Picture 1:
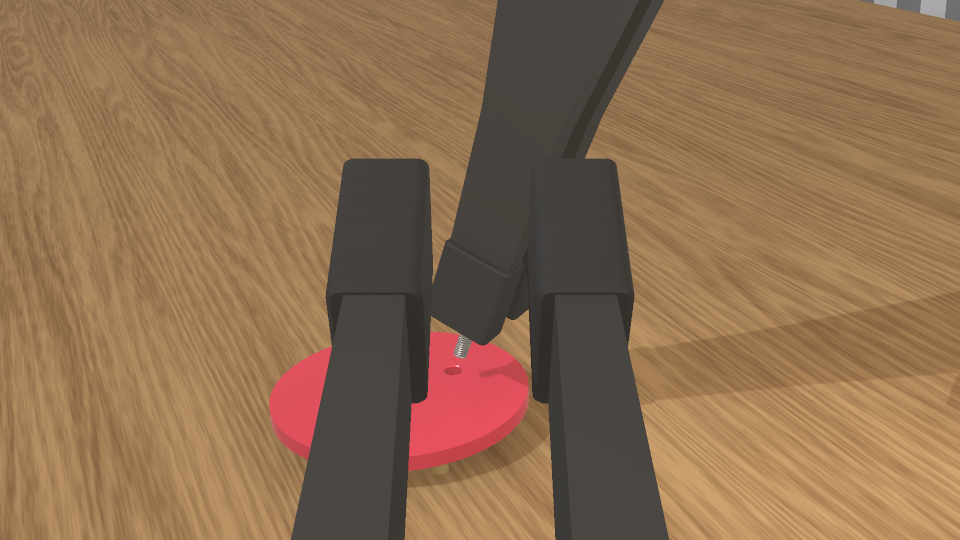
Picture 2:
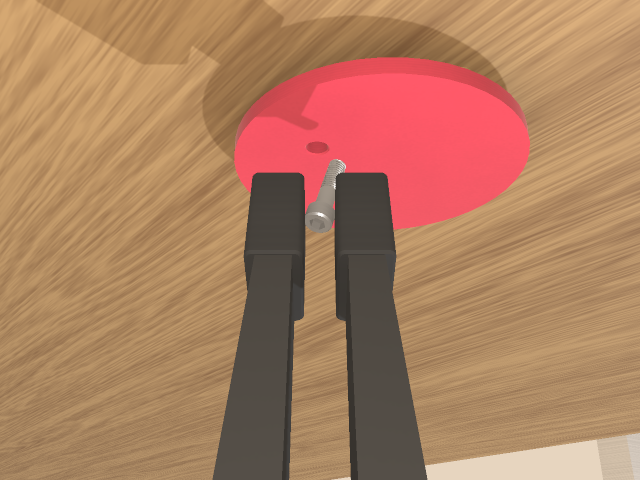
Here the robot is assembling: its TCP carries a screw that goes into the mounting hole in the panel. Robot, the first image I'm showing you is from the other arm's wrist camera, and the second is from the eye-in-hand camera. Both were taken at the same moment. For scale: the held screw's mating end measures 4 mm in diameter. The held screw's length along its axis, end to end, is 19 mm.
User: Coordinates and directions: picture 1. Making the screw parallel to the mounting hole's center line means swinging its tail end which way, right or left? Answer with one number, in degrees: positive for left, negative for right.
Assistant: 21
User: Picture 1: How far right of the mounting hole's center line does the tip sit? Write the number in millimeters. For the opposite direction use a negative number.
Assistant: 2
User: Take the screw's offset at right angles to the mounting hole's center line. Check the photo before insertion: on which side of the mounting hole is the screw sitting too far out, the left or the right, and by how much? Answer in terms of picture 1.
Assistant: The right, 2 mm
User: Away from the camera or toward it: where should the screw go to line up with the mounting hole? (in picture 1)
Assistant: Away from it
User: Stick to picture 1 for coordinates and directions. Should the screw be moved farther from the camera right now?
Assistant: Yes
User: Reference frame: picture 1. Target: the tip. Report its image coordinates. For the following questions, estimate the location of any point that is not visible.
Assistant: (459, 355)
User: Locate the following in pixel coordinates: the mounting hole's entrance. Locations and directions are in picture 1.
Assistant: (453, 369)
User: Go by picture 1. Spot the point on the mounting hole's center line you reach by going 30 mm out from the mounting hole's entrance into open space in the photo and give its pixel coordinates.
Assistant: (446, 273)
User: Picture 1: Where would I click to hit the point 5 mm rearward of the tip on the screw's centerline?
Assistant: (465, 339)
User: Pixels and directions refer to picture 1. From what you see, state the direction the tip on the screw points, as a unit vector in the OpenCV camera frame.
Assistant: [-0.31, 0.90, 0.30]
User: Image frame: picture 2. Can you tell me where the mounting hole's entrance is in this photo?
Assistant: (317, 148)
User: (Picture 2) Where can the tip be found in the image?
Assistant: (337, 165)
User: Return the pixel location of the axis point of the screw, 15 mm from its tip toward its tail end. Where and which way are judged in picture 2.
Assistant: (321, 211)
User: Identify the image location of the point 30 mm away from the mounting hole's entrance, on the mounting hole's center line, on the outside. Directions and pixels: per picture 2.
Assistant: (316, 264)
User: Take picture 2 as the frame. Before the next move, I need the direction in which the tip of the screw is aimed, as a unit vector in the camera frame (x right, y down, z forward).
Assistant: [0.24, -0.73, 0.64]
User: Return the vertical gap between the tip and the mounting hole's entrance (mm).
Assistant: 8 mm
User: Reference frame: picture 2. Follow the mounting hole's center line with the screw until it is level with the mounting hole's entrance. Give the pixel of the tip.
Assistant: (337, 135)
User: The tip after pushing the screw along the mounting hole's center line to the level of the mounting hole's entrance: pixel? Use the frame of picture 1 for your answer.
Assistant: (461, 380)
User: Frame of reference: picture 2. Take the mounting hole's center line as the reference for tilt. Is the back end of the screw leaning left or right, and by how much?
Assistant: Left, 14°
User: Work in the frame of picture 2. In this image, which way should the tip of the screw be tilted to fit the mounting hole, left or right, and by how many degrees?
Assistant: Left, 14 degrees
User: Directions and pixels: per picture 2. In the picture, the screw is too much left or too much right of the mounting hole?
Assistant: Too much right
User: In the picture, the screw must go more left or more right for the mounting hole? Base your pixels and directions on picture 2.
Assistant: More left
